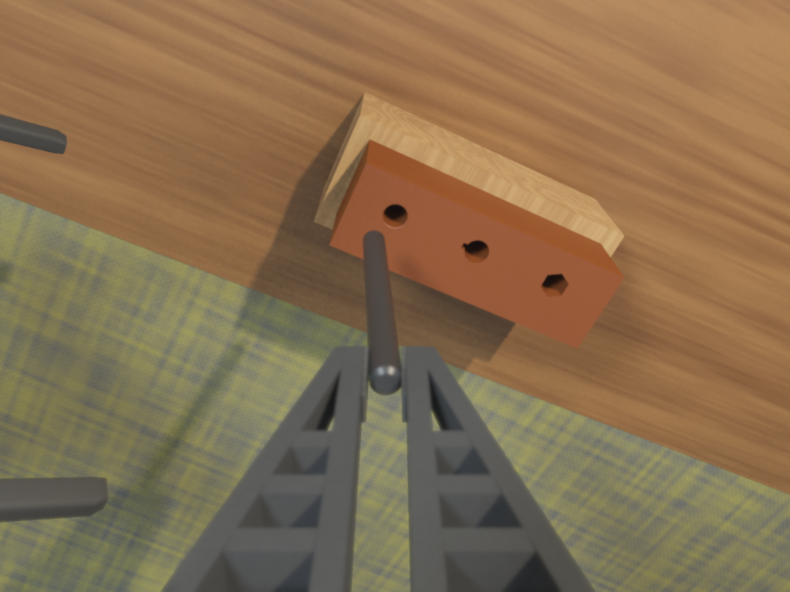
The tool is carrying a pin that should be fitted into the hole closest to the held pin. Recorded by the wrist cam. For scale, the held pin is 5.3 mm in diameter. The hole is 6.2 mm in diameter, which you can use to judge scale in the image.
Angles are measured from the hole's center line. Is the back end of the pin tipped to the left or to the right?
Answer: right
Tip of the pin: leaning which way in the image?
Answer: Left
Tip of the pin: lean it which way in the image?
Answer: Right
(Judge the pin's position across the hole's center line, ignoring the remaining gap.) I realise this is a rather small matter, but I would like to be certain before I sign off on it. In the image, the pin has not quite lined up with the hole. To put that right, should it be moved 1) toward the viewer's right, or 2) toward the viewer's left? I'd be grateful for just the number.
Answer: 1
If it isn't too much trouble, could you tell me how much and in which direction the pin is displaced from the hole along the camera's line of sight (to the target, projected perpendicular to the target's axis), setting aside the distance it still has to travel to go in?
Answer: 1.0 mm away from the camera
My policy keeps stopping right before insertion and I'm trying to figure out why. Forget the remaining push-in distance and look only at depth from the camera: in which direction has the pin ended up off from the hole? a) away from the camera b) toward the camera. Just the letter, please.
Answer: a
